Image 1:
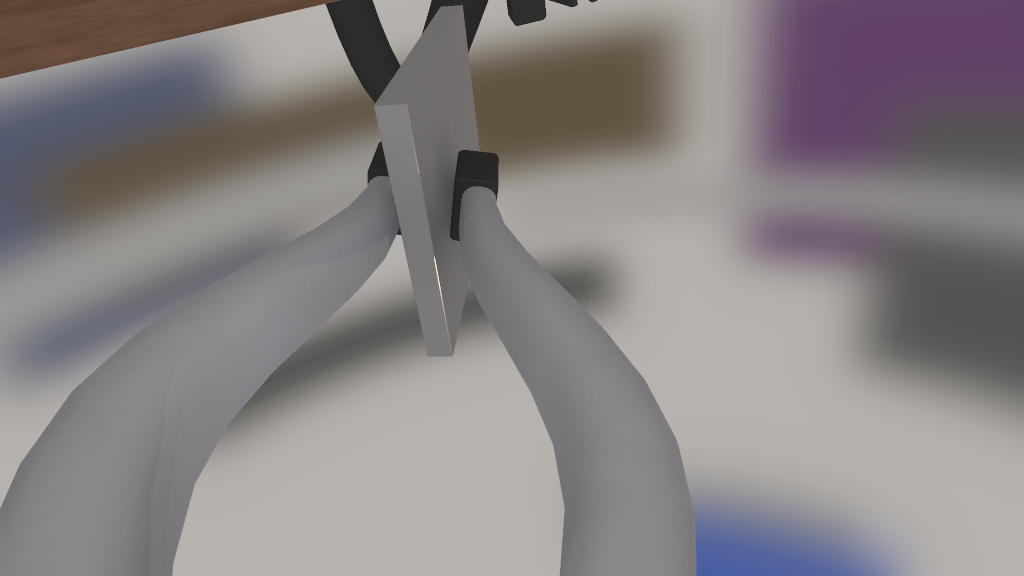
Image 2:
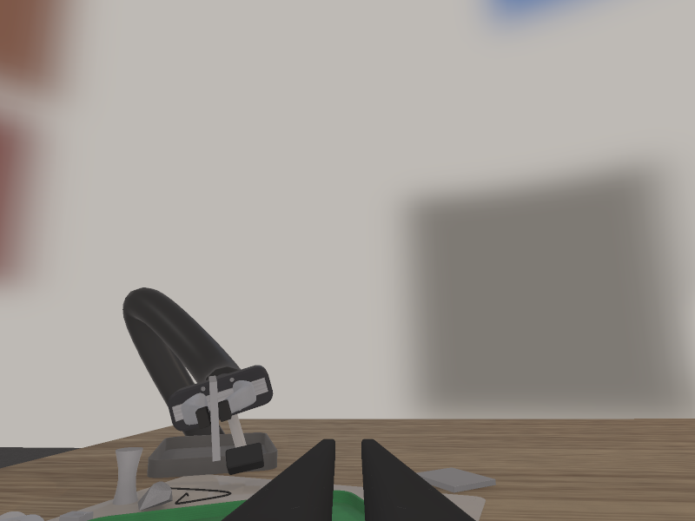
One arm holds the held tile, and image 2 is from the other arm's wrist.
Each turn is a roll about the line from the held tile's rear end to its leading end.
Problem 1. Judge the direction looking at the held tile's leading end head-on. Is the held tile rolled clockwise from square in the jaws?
yes
